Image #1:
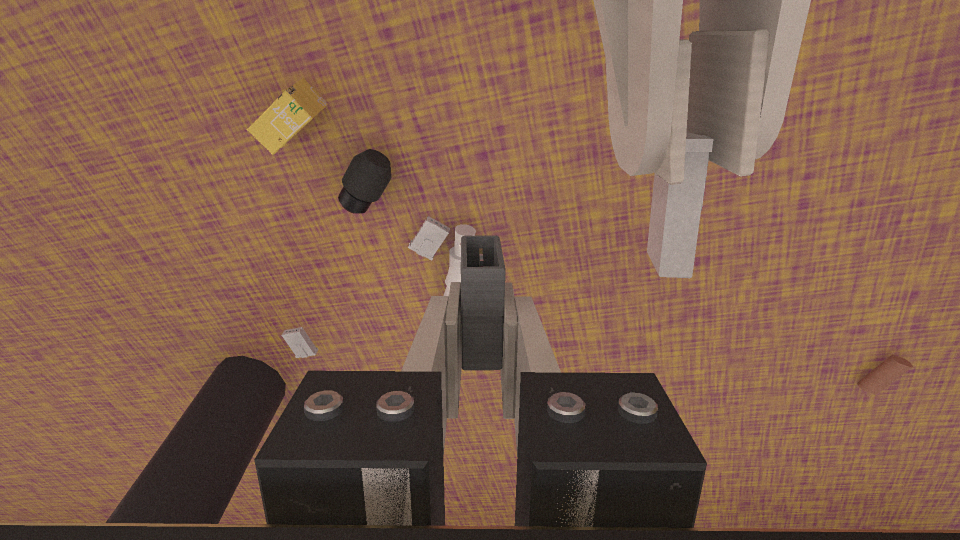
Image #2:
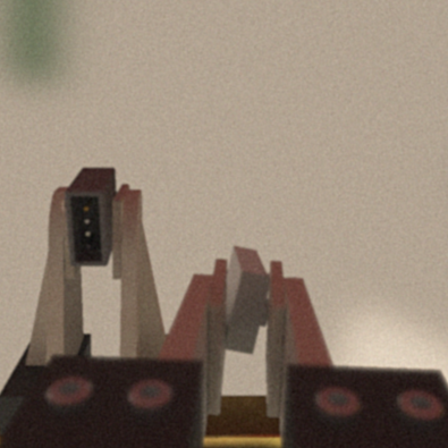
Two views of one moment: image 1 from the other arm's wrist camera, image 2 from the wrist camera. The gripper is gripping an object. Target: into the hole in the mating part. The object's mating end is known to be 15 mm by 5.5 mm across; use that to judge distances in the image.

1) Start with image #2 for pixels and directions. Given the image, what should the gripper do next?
Swing the object's back end 6° away from the viewer, pivoting on its tip. Twist it 12° anticlockwise, as seen from its back end. Move the object 35 mm to the left and 8 mm toward the viewer. Then guide it straight in.

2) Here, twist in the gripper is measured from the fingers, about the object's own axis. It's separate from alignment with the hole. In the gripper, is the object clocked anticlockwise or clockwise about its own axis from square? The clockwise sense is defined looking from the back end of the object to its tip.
Clockwise

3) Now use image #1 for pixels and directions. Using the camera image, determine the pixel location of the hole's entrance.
(481, 250)

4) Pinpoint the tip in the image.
(667, 264)

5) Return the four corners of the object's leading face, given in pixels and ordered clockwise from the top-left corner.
(646, 252), (675, 253), (691, 278), (658, 277)

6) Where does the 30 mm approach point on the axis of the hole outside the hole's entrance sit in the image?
(483, 98)

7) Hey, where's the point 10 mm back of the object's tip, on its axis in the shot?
(673, 212)

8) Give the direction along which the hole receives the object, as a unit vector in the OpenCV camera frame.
[-0.01, 0.90, 0.43]

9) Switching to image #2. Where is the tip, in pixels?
(237, 277)

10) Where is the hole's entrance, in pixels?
(86, 229)

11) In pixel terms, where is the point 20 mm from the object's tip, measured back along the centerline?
(245, 307)

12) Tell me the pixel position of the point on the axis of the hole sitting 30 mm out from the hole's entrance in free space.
(59, 285)

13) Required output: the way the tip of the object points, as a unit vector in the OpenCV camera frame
[-0.08, -0.23, 0.97]

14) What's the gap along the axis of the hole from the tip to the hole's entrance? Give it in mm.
2 mm

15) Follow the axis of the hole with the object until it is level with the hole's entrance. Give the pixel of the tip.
(237, 274)

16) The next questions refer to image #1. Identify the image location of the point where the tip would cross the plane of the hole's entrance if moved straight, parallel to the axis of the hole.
(665, 273)

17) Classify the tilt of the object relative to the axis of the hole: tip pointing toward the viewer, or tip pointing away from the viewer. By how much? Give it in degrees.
Toward, 6°

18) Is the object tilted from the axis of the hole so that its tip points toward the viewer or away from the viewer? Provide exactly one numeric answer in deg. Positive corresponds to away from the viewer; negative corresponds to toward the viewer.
-6
